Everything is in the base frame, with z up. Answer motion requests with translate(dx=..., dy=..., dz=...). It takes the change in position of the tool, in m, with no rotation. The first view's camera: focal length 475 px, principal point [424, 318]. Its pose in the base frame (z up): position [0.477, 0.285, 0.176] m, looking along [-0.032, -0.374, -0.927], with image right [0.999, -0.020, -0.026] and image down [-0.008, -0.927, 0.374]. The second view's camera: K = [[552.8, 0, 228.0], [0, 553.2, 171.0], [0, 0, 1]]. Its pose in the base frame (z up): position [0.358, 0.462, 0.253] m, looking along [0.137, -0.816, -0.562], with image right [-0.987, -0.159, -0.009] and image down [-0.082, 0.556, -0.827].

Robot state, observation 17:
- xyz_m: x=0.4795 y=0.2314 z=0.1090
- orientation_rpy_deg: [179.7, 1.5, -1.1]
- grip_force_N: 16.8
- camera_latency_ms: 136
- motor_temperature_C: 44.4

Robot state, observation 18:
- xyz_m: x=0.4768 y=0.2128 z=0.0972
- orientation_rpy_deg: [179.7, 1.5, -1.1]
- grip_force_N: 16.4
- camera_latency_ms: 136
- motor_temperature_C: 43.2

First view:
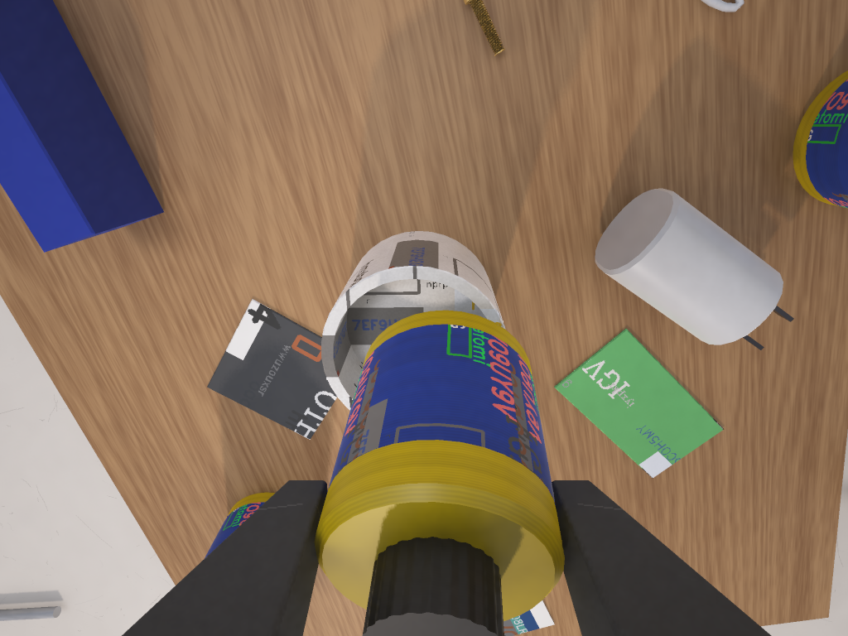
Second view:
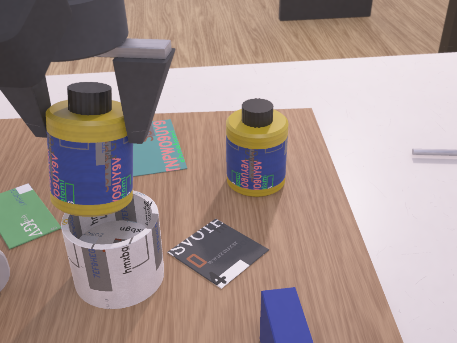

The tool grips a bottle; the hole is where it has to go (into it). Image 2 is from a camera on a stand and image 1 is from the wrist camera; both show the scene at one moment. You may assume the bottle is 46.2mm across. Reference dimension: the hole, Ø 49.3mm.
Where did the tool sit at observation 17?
x=0.4795 y=0.2314 z=0.1090

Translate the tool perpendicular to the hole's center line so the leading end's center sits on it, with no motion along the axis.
translate(dx=-0.0094, dy=0.0002, dz=0.0000)
